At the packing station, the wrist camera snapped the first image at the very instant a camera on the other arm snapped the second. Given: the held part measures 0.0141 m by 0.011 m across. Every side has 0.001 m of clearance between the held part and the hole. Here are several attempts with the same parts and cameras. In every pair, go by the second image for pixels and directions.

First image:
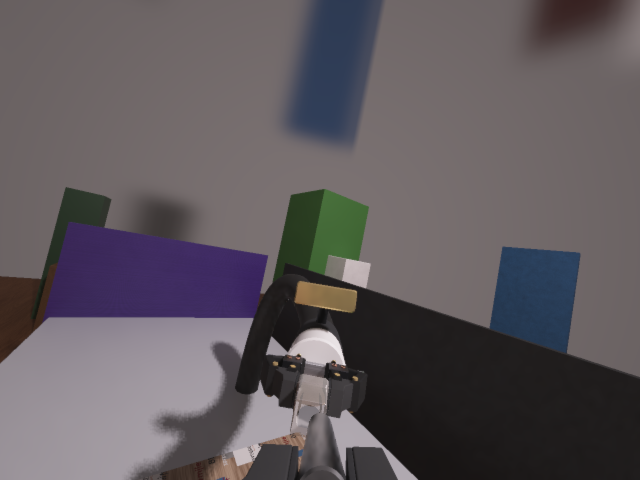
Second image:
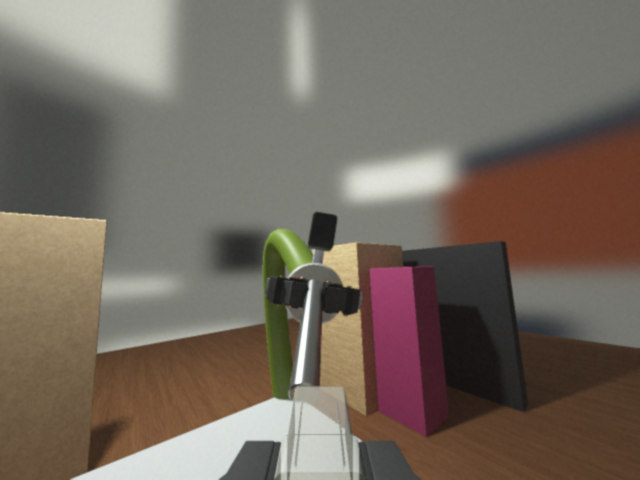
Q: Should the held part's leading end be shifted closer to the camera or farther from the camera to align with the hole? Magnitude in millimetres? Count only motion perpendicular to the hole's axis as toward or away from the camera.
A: Farther, 1 mm
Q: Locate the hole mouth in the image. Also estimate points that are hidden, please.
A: (320, 410)
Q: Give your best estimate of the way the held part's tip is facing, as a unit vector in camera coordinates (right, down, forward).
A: [-0.03, 0.32, -0.95]

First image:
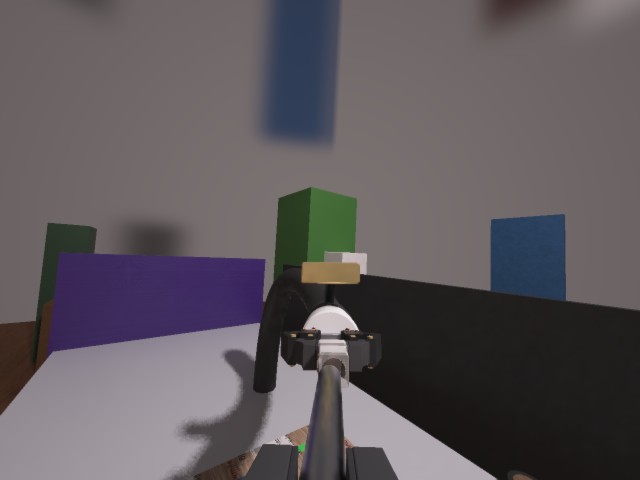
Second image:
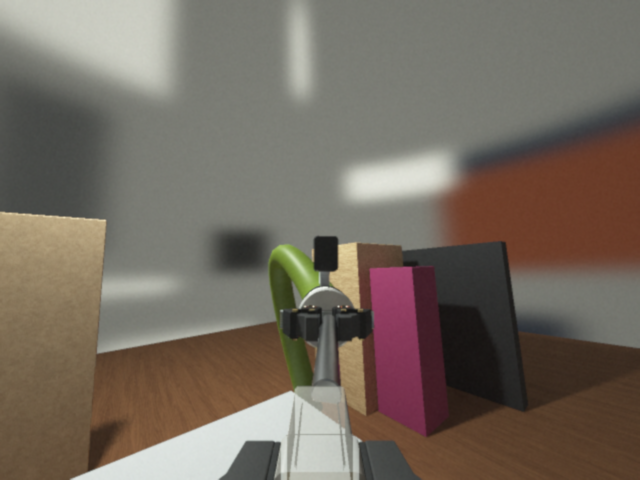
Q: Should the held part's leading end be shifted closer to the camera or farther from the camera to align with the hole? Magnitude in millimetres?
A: 0 mm
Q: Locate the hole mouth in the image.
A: (320, 410)
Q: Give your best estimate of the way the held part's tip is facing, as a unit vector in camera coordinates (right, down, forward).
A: [-0.05, -0.01, -1.00]

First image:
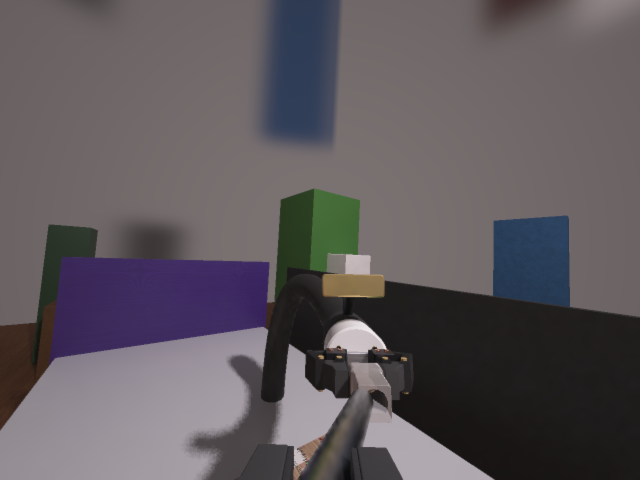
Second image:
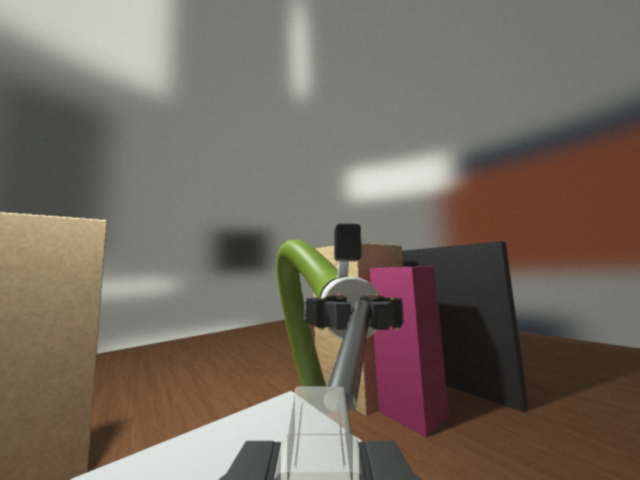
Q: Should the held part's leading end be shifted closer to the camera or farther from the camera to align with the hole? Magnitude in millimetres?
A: Farther, 1 mm
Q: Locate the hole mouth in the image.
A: (320, 410)
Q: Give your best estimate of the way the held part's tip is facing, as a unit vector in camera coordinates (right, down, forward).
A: [-0.27, 0.15, -0.95]

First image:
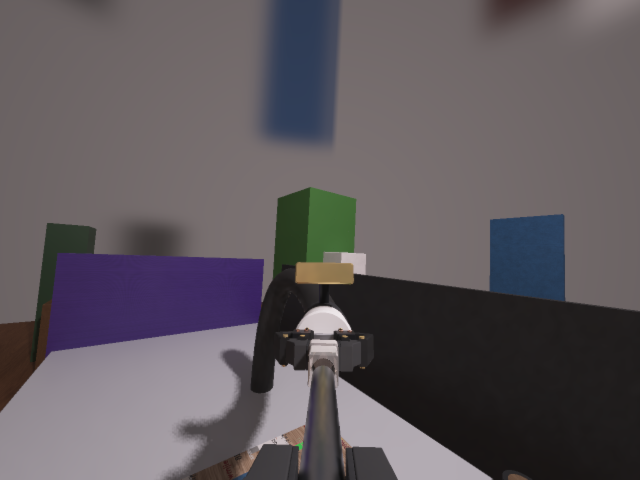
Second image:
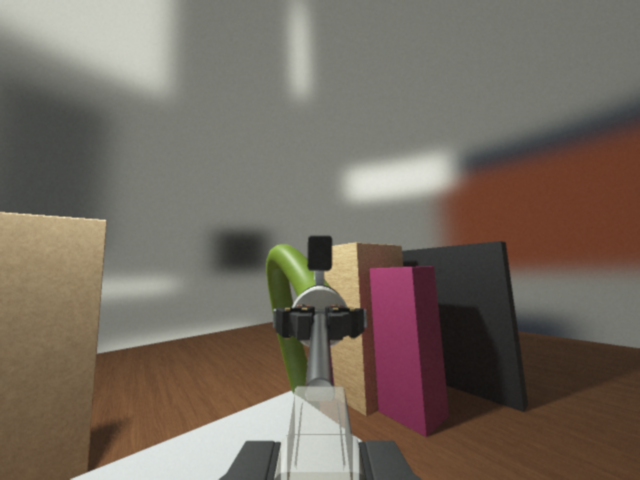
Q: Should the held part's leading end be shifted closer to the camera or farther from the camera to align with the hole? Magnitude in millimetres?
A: 0 mm
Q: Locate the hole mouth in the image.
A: (320, 410)
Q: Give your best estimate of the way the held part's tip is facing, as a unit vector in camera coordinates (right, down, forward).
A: [0.00, 0.00, -1.00]
